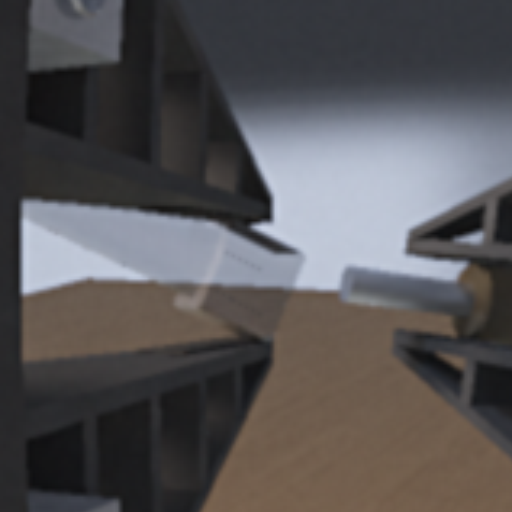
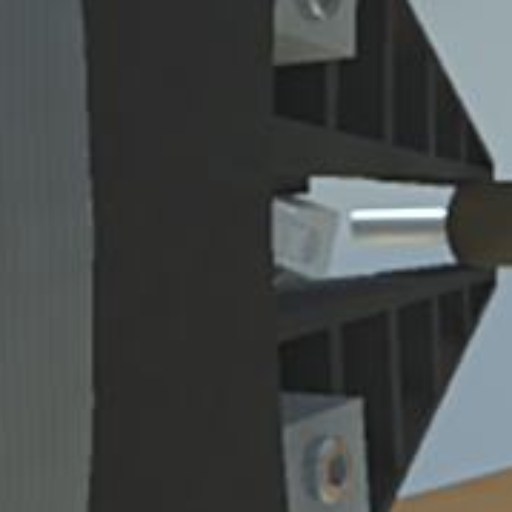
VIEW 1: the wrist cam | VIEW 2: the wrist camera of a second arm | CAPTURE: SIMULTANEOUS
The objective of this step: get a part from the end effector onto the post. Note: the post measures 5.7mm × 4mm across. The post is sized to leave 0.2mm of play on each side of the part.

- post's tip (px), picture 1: [346, 283]
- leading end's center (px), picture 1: [273, 297]
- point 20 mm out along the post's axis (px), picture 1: [224, 266]
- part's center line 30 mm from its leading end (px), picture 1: [95, 210]
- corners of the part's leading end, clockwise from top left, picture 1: [274, 255], [308, 253], [272, 342], [240, 337]
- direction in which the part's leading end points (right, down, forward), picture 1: [0.79, 0.40, 0.47]
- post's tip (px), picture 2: [358, 227]
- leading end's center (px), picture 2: [311, 247]
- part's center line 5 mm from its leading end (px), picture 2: [292, 239]
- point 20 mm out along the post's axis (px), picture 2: [280, 228]
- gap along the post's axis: 12 mm
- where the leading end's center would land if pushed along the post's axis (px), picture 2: [358, 247]
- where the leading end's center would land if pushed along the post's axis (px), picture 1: [343, 306]
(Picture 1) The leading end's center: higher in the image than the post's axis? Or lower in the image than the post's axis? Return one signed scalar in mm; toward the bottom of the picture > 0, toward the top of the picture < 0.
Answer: 4
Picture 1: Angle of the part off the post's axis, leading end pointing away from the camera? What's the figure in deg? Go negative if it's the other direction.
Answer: 0
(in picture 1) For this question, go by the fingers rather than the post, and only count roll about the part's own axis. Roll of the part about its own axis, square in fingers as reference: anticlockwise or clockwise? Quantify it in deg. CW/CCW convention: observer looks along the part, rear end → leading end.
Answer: 0°
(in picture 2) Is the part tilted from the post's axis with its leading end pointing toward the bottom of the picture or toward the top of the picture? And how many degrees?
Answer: down, 17°
